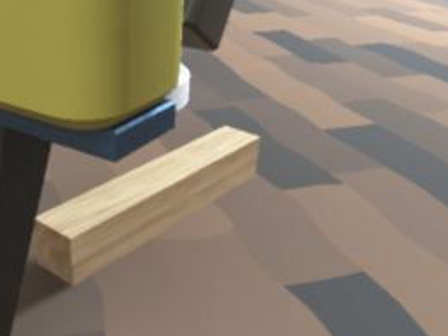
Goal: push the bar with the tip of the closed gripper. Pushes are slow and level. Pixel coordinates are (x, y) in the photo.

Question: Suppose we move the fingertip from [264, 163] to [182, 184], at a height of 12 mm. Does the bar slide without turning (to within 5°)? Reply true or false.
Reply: false
